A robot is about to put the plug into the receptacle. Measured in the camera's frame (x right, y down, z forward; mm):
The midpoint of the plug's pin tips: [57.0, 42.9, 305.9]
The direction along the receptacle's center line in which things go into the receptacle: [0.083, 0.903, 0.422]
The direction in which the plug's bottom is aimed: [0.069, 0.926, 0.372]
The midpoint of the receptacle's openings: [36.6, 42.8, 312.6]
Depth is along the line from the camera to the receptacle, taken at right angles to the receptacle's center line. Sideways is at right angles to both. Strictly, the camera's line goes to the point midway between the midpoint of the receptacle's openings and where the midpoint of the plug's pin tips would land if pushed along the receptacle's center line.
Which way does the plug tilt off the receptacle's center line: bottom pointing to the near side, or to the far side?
near side
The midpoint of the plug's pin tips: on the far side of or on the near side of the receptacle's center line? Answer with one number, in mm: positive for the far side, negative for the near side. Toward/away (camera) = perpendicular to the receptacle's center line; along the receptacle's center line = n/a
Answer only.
-3
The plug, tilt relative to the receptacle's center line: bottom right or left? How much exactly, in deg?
0 deg
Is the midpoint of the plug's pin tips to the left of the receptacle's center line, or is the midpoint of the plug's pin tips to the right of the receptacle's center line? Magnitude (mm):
right, 21 mm
